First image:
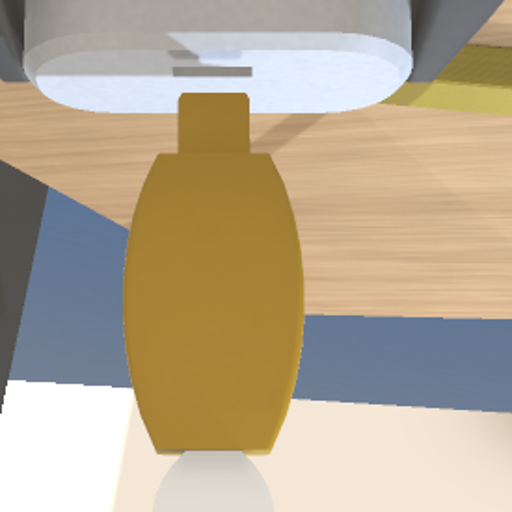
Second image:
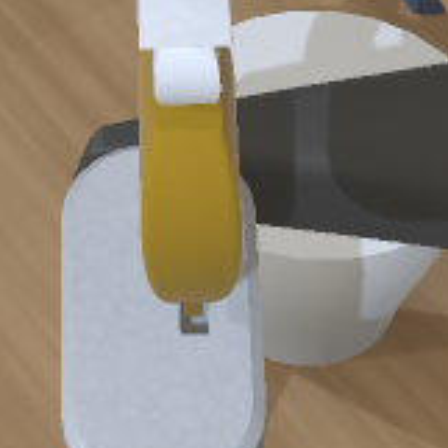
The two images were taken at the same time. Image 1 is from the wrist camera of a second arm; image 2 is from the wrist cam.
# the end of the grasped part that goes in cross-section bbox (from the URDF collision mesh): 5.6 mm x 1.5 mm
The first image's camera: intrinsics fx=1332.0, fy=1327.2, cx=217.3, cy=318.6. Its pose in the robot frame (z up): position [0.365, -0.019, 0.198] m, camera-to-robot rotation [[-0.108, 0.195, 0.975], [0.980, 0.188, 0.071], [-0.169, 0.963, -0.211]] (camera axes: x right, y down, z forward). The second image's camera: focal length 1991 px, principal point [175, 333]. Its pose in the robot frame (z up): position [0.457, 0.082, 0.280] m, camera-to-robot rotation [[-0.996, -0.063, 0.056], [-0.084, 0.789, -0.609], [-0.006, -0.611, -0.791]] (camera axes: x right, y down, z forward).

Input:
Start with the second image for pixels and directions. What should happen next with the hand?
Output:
It's lined up and straight, so guide it straight in.
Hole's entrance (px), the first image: [212, 71]
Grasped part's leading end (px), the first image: [214, 95]
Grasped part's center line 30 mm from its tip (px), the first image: [213, 474]
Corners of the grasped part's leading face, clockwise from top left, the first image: [182, 92], [245, 92], [245, 98], [182, 98]
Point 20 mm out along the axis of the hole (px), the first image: [212, 317]
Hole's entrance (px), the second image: [193, 298]
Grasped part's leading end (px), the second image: [192, 287]
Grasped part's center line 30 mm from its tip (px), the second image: [186, 60]
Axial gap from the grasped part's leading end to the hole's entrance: 2.0 mm
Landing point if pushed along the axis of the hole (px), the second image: [193, 300]
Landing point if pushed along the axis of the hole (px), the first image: [214, 71]
